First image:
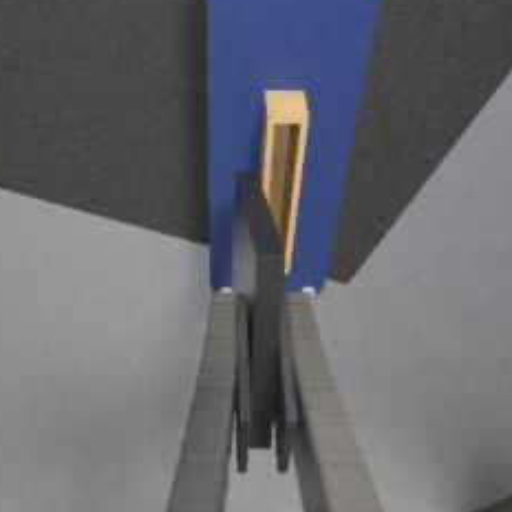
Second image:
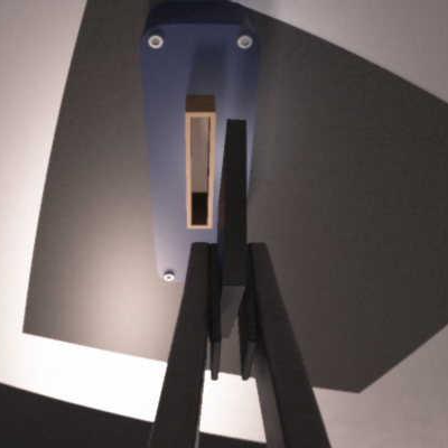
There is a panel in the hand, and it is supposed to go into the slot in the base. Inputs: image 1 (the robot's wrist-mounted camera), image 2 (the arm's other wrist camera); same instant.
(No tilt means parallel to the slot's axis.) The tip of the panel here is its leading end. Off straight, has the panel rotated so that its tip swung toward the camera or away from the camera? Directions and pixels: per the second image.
Toward the camera
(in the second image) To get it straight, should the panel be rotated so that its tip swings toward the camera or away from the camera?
Away from the camera
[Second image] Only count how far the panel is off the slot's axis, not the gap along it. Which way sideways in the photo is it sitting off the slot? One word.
right
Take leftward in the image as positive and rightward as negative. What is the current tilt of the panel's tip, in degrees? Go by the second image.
-4.1°
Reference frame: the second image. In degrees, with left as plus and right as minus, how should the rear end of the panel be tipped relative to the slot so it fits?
-4.1°
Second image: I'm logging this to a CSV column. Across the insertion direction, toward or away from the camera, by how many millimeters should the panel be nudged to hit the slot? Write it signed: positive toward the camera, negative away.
-10.4
